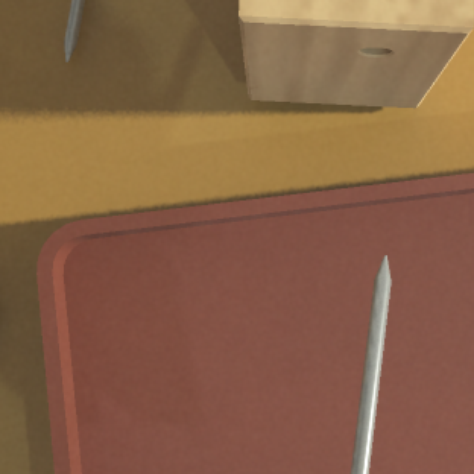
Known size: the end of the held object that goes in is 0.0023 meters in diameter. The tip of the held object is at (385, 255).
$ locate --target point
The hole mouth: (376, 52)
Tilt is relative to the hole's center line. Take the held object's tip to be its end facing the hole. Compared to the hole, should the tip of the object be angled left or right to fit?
Left.

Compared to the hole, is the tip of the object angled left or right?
Right.

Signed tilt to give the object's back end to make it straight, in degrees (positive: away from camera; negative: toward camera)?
+11°

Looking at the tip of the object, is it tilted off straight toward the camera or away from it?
Away

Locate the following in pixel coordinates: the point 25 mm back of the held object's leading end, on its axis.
(362, 449)

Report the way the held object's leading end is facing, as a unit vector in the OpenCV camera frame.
[0.15, -0.94, 0.31]

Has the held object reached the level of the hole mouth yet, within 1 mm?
No

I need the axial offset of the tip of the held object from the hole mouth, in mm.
27 mm

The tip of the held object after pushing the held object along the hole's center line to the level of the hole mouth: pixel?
(392, 53)

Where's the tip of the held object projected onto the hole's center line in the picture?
(368, 254)
